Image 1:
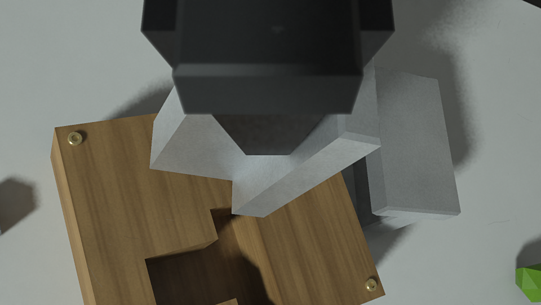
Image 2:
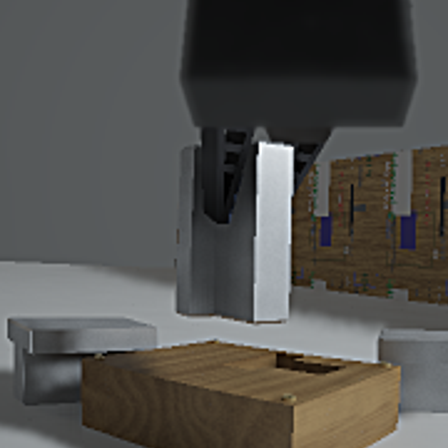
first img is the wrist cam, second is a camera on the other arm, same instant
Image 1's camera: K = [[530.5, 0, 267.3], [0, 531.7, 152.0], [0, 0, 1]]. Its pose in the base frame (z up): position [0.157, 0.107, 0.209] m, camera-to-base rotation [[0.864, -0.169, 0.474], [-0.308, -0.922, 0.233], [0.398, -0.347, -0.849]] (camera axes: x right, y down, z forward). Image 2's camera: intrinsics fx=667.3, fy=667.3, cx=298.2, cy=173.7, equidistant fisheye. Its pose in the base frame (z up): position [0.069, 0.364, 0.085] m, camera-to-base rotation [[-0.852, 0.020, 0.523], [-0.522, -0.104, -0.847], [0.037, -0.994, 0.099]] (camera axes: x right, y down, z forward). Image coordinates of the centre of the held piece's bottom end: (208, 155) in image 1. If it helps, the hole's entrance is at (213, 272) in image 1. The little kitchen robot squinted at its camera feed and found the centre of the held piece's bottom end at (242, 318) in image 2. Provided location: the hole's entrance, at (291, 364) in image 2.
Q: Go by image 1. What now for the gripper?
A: Twist the held piece 20° counterclockwise, as seen from its rear end. Shift the held piece 10.4 mm right and 33.7 mm toward the bottom of the picture. Then guide it straight in.
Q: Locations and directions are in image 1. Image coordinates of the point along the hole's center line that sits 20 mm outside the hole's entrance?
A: (232, 262)
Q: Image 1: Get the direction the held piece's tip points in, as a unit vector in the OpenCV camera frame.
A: [-0.41, 0.35, 0.84]
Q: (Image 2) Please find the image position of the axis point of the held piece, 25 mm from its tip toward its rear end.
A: (243, 254)
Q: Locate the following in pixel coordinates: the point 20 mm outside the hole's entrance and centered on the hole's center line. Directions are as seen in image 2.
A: (292, 319)
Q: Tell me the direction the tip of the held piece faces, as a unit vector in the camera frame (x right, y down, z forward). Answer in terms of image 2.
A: [-0.03, 0.99, -0.11]
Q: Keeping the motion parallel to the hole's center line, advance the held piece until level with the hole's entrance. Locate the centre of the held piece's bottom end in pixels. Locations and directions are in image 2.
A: (240, 376)
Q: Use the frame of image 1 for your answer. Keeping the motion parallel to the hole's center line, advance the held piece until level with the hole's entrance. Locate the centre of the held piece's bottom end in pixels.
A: (189, 177)
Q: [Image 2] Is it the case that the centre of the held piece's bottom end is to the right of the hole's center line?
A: No
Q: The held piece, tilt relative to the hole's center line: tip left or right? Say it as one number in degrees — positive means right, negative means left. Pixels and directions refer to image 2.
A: 1
